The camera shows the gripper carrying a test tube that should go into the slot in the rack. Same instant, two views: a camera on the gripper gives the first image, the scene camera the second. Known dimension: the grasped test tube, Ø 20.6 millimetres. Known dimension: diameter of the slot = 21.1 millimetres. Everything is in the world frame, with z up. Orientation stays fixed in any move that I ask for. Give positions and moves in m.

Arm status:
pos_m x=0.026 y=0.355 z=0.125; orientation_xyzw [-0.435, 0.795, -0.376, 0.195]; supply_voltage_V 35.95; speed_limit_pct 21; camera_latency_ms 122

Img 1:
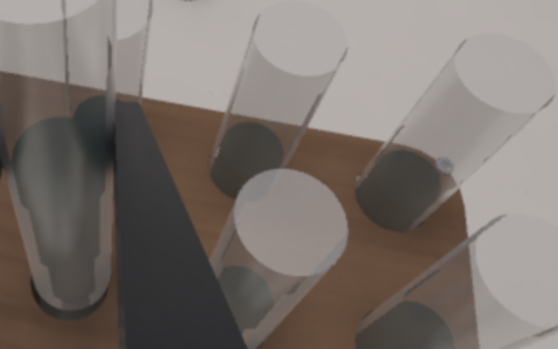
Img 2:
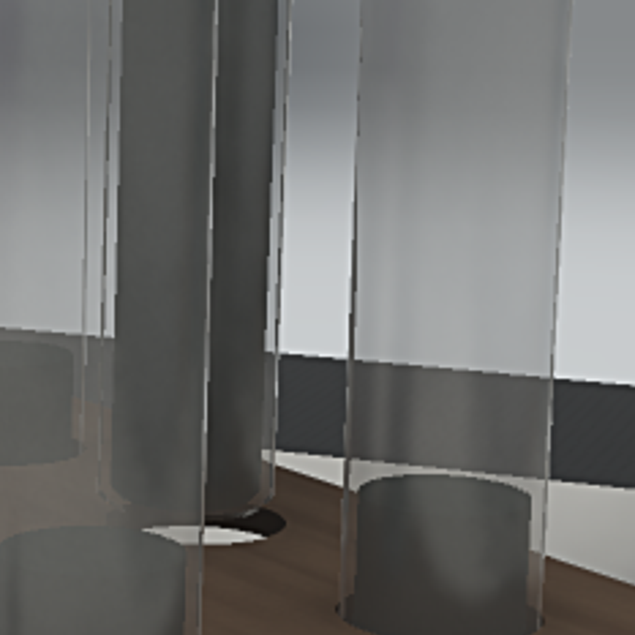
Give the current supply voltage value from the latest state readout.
35.95 V

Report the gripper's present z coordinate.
0.125 m

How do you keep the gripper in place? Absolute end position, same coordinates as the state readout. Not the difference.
x=0.026 y=0.355 z=0.125

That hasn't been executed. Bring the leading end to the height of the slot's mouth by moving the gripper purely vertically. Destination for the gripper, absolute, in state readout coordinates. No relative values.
x=0.026 y=0.355 z=0.122
